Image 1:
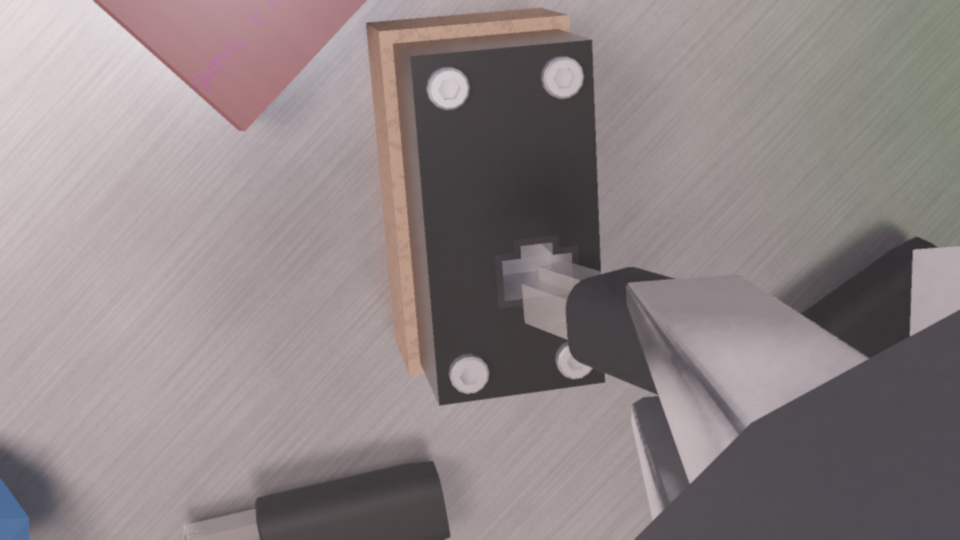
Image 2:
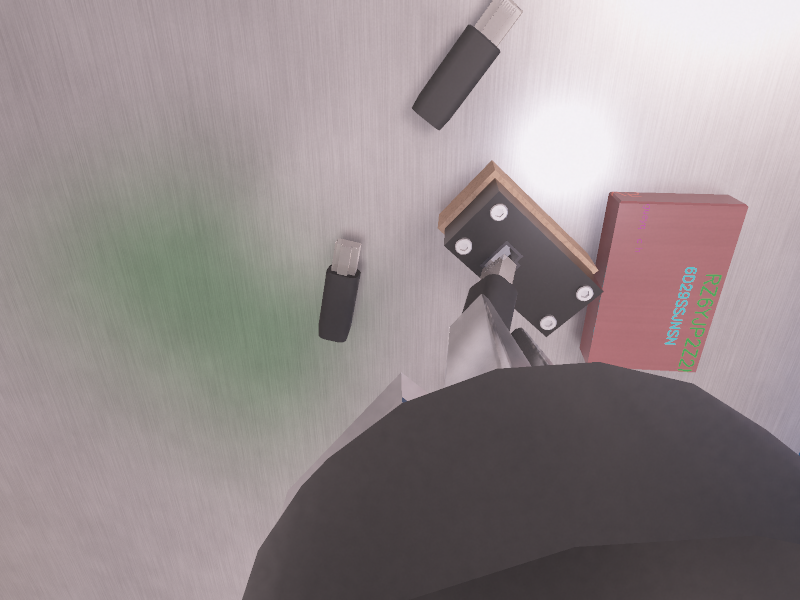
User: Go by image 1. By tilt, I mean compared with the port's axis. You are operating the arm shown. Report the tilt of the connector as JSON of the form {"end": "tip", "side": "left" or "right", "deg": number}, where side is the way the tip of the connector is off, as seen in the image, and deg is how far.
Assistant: {"end": "tip", "side": "left", "deg": 20}
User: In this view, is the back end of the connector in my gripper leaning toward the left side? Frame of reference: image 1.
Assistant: No
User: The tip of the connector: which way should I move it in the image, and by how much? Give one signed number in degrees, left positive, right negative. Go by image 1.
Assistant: -20°
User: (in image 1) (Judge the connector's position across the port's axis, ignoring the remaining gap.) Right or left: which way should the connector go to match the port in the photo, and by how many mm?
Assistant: Left, 0.6 mm
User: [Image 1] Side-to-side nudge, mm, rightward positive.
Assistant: -0.6 mm
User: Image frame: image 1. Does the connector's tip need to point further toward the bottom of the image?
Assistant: No
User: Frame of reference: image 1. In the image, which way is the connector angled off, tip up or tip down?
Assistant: Tip down
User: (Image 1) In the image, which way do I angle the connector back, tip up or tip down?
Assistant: Tip up
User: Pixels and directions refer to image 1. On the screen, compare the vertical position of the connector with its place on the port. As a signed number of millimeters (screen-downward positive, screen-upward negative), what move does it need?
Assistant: -1.3 mm
